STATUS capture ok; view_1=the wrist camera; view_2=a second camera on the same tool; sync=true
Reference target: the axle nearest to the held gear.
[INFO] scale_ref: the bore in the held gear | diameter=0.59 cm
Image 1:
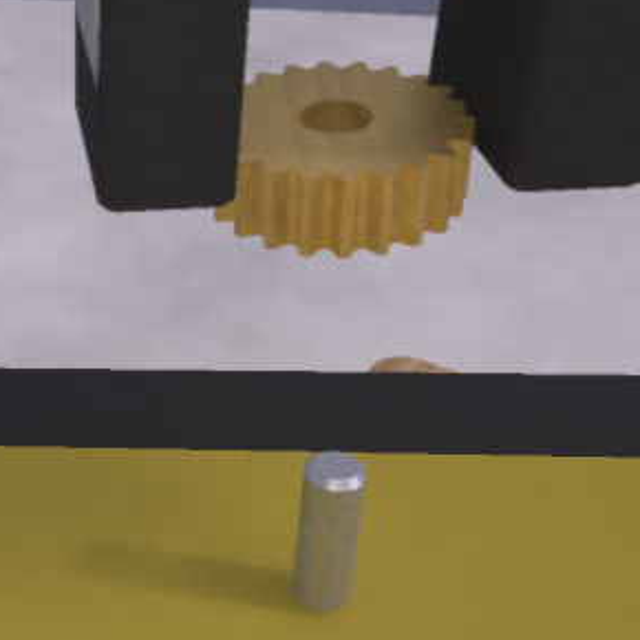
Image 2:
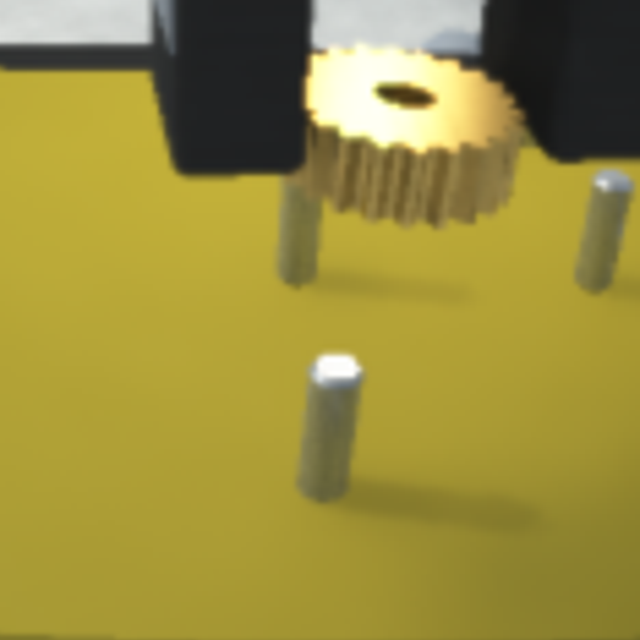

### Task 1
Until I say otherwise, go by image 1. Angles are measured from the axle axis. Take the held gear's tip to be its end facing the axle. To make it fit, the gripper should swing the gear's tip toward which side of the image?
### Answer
Left
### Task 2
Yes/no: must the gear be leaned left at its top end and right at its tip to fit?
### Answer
no
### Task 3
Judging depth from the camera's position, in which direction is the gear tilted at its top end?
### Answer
Toward the camera's position
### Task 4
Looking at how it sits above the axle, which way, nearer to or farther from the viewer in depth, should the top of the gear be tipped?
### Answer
Away from the viewer
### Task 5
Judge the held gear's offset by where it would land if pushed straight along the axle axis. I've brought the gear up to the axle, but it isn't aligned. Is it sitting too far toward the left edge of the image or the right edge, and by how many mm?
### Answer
The left edge, 3.1 mm
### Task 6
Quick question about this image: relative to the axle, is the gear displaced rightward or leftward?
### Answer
It's displaced leftward.
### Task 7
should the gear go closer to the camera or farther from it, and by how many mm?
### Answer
closer to the camera, 5.0 mm
